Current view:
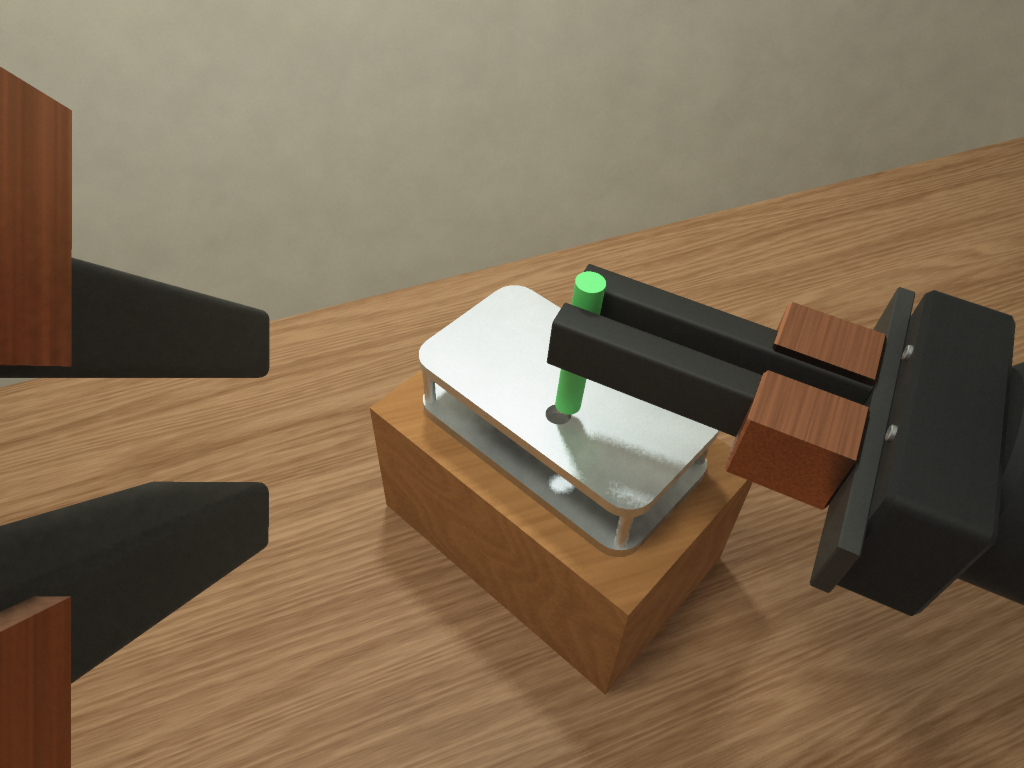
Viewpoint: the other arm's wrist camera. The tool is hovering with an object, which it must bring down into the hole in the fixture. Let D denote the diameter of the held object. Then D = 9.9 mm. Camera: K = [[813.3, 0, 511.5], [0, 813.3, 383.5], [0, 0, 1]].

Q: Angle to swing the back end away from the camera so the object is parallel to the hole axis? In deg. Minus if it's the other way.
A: 1

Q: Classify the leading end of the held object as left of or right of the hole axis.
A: Right

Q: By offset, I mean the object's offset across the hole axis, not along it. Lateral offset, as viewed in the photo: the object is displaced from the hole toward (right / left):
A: Right

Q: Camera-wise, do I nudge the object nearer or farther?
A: farther

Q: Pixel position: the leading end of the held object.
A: (568, 404)

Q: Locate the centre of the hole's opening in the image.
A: (558, 414)

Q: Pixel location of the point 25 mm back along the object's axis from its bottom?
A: (576, 361)

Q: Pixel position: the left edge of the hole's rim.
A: (545, 412)

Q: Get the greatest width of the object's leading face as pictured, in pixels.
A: 26

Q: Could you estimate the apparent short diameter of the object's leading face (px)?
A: 20

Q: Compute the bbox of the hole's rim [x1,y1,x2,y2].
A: [545, 404, 571, 424]

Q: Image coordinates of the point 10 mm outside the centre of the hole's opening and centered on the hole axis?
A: (560, 397)

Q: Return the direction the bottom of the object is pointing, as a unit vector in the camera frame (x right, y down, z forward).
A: [-0.06, 0.63, 0.77]

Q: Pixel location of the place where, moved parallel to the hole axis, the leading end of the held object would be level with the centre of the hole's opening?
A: (566, 417)
